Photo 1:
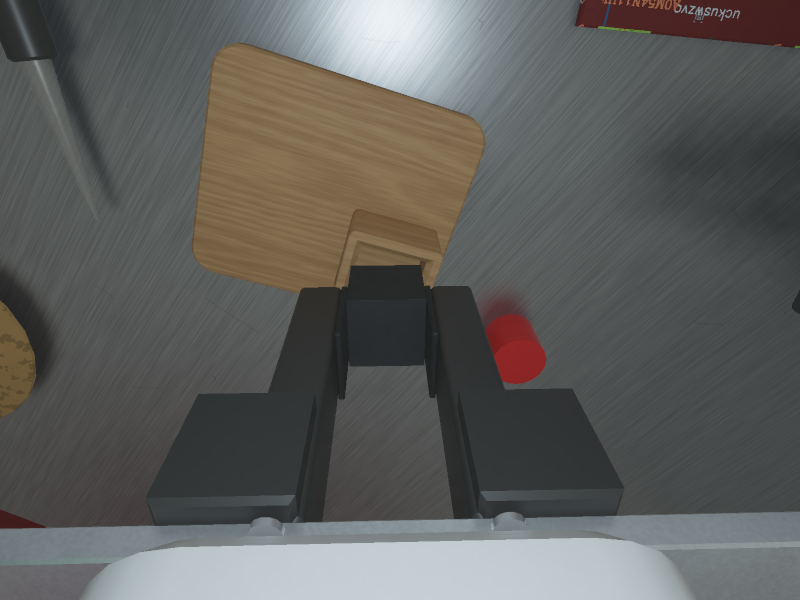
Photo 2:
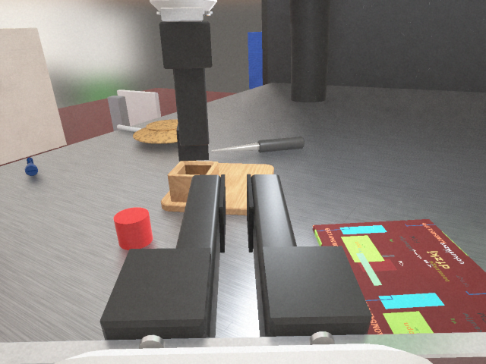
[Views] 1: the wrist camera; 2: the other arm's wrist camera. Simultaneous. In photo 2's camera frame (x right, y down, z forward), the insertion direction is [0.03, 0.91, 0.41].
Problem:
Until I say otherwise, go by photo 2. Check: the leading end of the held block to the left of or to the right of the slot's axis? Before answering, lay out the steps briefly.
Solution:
Leading end at [194, 155], slot at [193, 168]
Gap along the axis ≈ 10.5 mm
Pushed straight in, it lands at [195, 168]
Its miss has a component of 1.6 px right
Scale that way ≈ 1.26 px/mm
Offset = 1.6 / 1.26 = 1.3 mm
Answer: right
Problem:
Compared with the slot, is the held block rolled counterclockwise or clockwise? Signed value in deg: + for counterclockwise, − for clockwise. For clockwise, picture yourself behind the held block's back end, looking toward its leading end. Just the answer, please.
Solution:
+17
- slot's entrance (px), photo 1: [384, 285]
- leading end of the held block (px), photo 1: [386, 296]
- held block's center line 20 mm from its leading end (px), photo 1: [386, 327]
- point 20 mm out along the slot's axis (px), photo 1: [384, 314]
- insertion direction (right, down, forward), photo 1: [-0.02, -0.49, 0.87]
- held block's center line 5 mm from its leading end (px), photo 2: [193, 149]
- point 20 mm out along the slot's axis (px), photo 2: [191, 144]
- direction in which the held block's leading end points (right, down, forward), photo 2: [0.00, 0.91, 0.41]
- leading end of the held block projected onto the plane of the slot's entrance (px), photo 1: [386, 281]
